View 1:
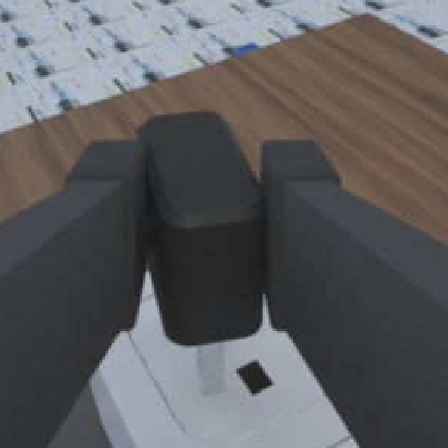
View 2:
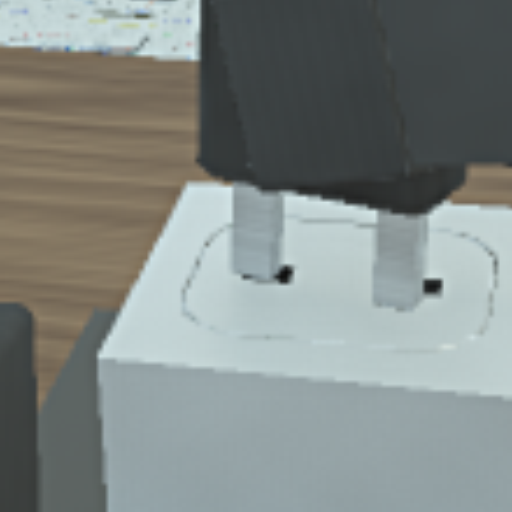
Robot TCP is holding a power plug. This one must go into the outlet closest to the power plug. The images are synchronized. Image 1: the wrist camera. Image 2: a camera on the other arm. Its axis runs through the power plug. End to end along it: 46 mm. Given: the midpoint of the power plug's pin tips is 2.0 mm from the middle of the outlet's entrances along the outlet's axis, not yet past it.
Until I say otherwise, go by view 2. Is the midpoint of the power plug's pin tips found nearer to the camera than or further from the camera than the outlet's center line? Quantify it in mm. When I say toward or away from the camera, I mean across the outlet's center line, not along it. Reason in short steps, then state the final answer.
View 2: bottom at (325, 288), outlet at (342, 279)
View 1: bottom at (198, 342), outlet at (228, 341)
Let g be the gap along the axis, d the offset away from view 2's camera, and s the offset to the right in view 2
s ≈ -2.4 mm
In view 2 it looks -1.3 mm out along the axis: 0.86 g + 0.5 d = -1.3
In view 1 it looks -6.4 mm across the axis (right is positive): 0.86 d + 0.51 s = -6.4
Solving: g = 2.0 mm, d = -6.0 mm
So: 6.0 mm nearer

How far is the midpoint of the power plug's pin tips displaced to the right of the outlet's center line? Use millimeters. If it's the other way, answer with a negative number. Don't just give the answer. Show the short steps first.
Bottom at (325, 288), outlet at (342, 279)
Gap along the axis ≈ 2.0 mm
Pushed straight in, it lands at (325, 300)
Its miss has a component of 16.7 px to the left
Scale that way ≈ 6.89 px/mm
Offset = 16.7 / 6.89 = 2.4 mm
So: -2.4

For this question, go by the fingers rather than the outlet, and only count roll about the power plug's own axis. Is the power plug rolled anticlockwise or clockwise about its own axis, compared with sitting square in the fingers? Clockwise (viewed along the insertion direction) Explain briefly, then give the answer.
Across its bottom, its midline runs from (236, 269) to (417, 308)
Square in the fingers, that would run from (247, 262) to (408, 315)
So it's rolled about 13° anticlockwise
So: anticlockwise

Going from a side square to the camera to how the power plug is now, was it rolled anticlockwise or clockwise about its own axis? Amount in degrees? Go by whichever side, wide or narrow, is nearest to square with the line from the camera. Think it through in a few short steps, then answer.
Across its bottom, its midline runs from (236, 269) to (417, 308)
Square to the camera, that would run from (226, 283) to (424, 293)
So it's rolled about 22° clockwise
So: 22° clockwise

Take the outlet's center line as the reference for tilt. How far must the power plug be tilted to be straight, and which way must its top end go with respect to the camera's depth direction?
7 degrees, top end toward the camera

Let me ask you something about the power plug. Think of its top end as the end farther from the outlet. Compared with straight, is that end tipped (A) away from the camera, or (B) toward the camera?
A

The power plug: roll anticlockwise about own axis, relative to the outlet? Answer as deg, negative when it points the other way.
-14

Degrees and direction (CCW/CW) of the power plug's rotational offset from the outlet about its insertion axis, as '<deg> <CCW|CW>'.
14 CW
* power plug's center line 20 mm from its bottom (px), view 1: (197, 268)
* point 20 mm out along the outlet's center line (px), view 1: (218, 270)
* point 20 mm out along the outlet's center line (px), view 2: (343, 157)
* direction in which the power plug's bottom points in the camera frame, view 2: [-0.05, 0.93, 0.37]
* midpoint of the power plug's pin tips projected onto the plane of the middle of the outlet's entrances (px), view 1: (199, 349)
